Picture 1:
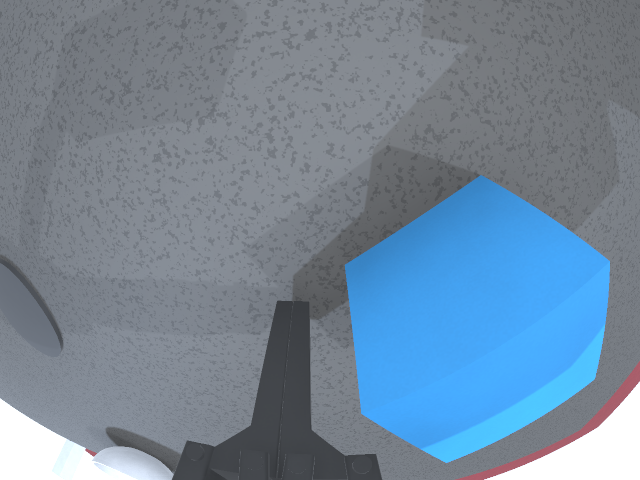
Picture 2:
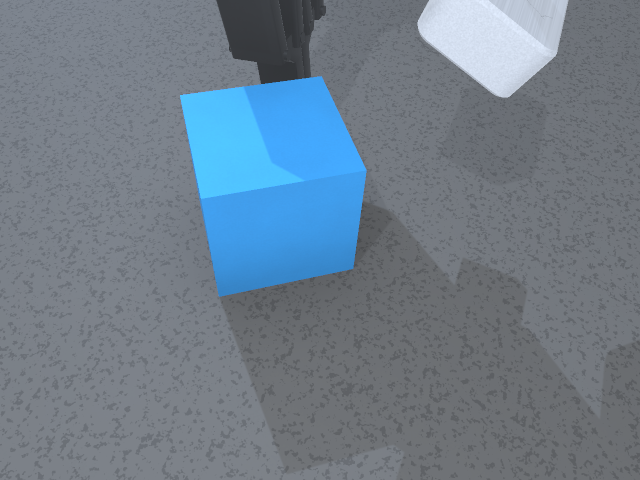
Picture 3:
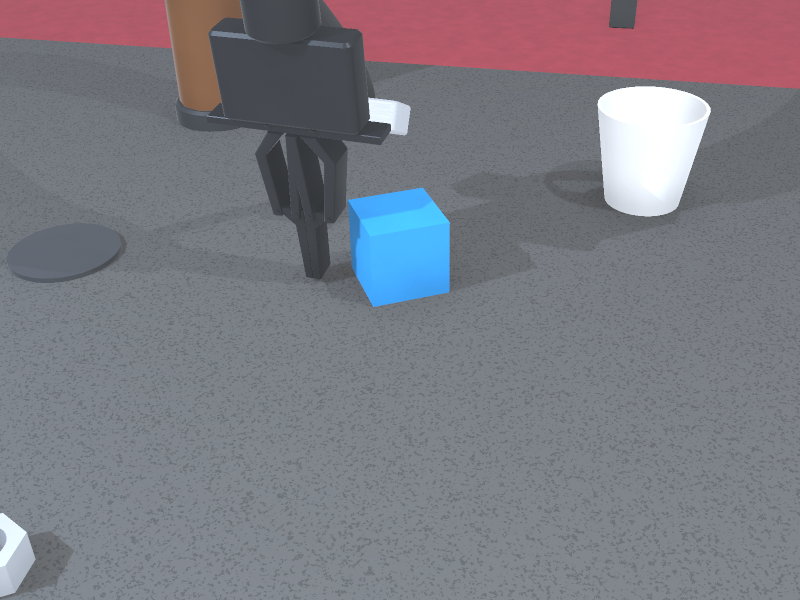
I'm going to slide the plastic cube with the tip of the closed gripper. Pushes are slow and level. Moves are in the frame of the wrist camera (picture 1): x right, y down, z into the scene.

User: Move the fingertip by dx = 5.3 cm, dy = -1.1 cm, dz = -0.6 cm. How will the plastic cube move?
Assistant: It slides along with almost no turn.
